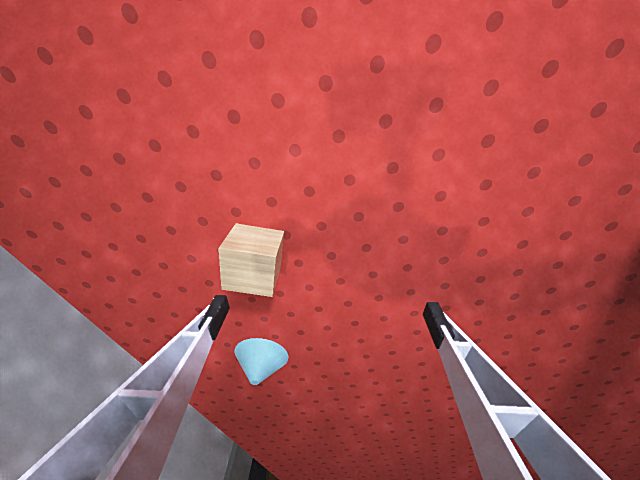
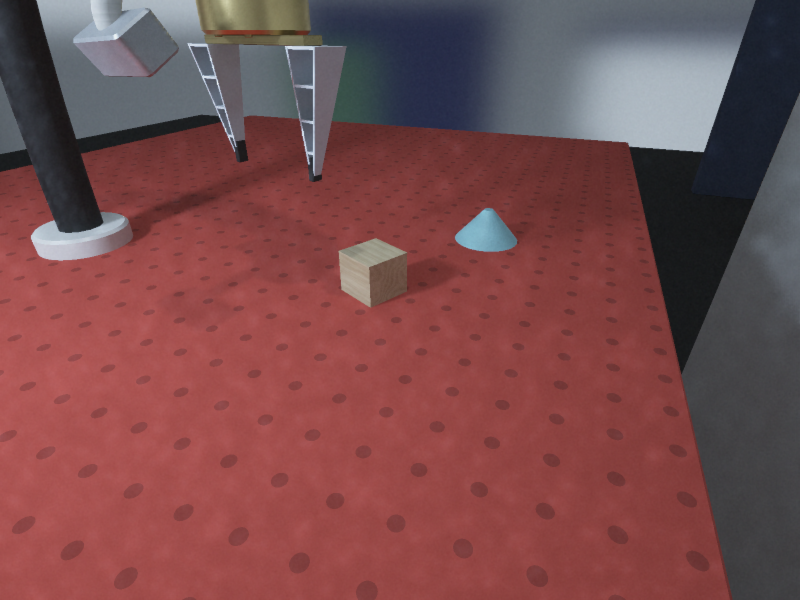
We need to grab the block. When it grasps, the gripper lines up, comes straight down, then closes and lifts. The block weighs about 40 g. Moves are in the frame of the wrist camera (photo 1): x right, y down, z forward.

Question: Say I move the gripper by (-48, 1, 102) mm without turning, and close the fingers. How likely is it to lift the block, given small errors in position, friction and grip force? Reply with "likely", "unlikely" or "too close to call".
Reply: likely

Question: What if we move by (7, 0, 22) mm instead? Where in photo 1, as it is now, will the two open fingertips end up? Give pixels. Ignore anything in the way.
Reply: (257, 291) and (420, 296)

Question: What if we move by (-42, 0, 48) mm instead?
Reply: (191, 282) and (324, 286)
